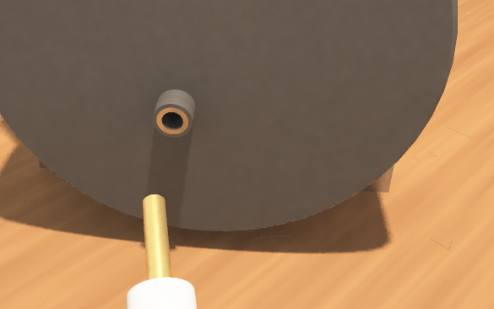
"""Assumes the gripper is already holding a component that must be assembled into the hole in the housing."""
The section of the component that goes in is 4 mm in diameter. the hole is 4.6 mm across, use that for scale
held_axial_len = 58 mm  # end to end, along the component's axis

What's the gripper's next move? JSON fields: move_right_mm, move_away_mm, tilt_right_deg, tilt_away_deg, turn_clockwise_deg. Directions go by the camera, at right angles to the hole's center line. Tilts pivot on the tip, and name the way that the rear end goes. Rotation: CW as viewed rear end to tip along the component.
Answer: {"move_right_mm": -0.1, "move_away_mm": -0.9, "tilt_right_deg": -15, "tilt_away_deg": -11, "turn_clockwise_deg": 0}
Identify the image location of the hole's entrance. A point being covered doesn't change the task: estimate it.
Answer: [172, 121]
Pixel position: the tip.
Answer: [153, 198]
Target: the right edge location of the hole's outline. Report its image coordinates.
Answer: [183, 123]
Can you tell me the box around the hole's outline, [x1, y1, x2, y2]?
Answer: [161, 111, 183, 130]
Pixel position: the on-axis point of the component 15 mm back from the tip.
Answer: [159, 277]
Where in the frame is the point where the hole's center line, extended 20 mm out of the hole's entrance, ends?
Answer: [156, 182]
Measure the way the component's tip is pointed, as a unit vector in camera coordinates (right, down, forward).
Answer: [-0.12, -0.66, 0.74]
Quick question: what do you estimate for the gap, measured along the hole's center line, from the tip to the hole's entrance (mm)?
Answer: 23 mm
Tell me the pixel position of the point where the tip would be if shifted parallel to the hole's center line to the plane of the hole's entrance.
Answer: [172, 124]
